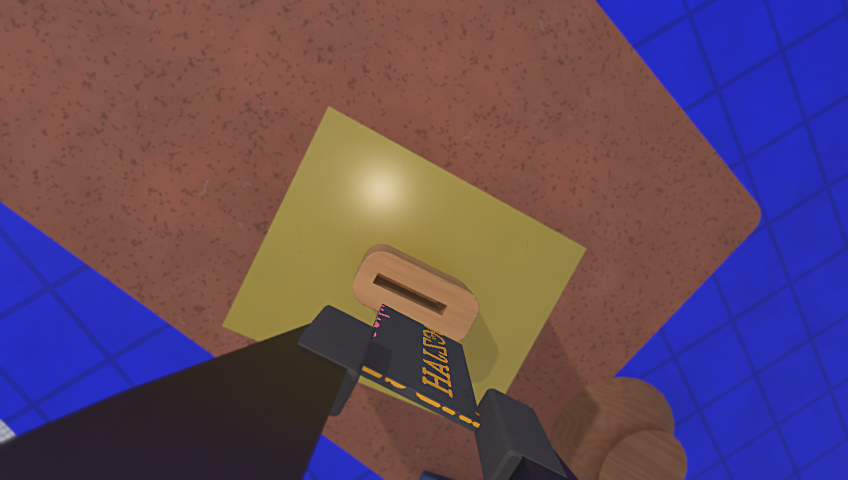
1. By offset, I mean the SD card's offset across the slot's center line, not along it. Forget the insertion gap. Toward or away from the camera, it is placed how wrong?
Too far away from the camera

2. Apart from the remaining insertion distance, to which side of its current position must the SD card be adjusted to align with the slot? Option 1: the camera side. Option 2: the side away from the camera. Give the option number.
1

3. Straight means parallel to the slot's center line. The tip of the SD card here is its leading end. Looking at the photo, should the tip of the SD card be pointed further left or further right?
It should be pointed further left.

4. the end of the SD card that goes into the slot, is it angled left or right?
right
